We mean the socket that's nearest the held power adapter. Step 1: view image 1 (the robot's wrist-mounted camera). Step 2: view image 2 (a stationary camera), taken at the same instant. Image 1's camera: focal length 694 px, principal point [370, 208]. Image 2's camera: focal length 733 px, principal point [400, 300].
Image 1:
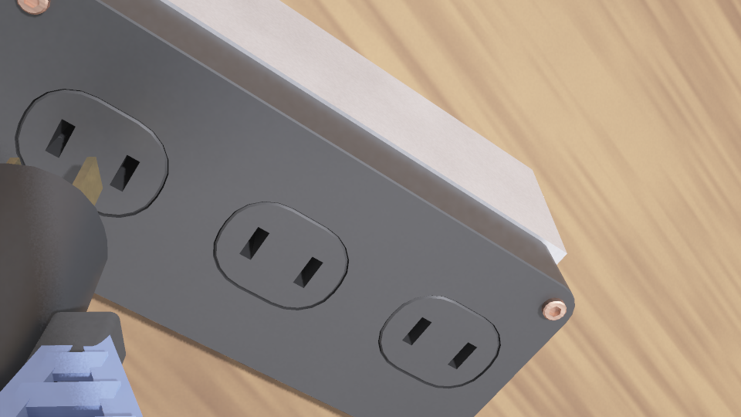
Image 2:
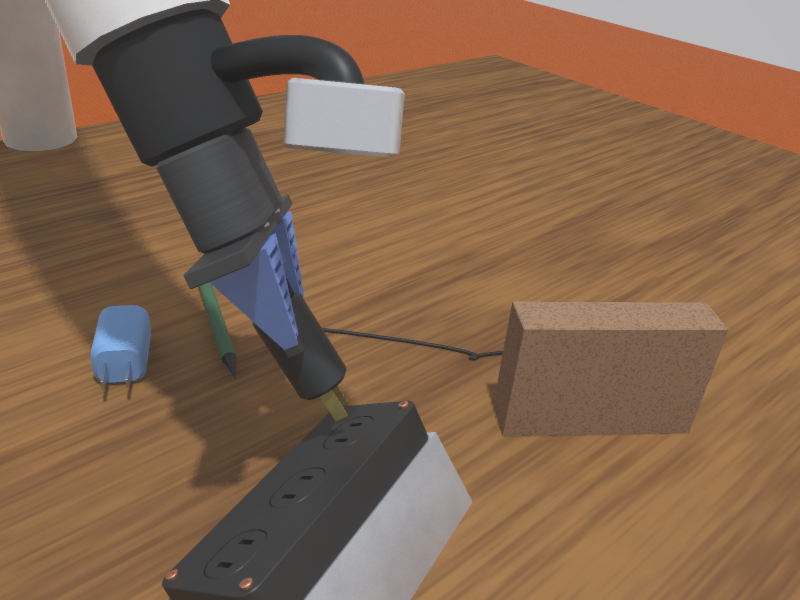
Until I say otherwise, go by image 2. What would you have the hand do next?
Tilt the held power adapter's tail end 6.7° right, pivoting on its leading end. Roll it 33.5° clockwise, as seen from its tail end. Move the held power adapter 1.6 mm left and 2.8 mm towards the camera. Then push it straight in.
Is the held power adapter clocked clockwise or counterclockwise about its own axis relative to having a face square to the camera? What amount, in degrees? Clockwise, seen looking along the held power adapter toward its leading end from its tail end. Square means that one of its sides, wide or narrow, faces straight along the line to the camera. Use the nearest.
Clockwise, 15.6°
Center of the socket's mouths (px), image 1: [92, 156]
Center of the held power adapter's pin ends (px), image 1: [58, 171]
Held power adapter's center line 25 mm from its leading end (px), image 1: [4, 262]
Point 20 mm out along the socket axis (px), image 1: [55, 205]
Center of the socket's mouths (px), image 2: [348, 432]
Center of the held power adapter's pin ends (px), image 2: [342, 412]
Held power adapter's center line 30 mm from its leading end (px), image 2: [310, 361]
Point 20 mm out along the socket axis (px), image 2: [331, 396]
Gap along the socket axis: 9.0 mm
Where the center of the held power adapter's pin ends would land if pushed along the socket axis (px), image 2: [350, 428]
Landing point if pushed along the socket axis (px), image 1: [74, 151]
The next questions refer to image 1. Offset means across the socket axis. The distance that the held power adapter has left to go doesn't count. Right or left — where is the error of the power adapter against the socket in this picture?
Left
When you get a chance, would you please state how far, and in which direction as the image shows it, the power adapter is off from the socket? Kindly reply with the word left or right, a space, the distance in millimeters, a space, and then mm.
left 3.1 mm
